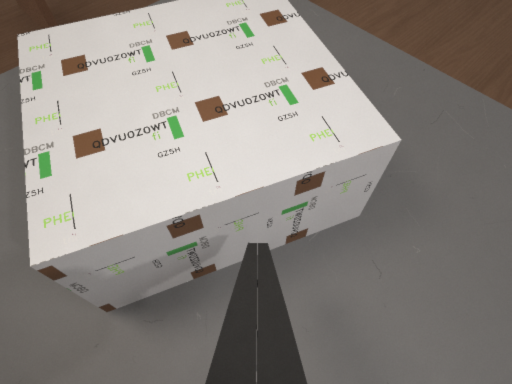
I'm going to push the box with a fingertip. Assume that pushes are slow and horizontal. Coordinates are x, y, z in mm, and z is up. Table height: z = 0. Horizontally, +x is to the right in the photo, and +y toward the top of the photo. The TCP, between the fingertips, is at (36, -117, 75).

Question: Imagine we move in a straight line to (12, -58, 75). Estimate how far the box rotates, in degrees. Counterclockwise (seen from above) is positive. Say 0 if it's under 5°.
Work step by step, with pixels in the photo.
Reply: The push goes from (257, 255) to (218, 163).
In the photo, it goes mostly up.
The center of mass is at (197, 130). Projected to the push's height, it's at (191, 102).
The push's line passes through the center of mass.
Pushing up, through the center of mass, slides it with almost no turn.
Answer: 0

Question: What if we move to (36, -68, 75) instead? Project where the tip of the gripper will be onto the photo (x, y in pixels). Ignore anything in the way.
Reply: (257, 176)

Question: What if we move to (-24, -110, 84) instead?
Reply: (140, 234)

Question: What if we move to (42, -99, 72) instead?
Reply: (267, 226)

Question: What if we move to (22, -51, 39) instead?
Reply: (237, 185)
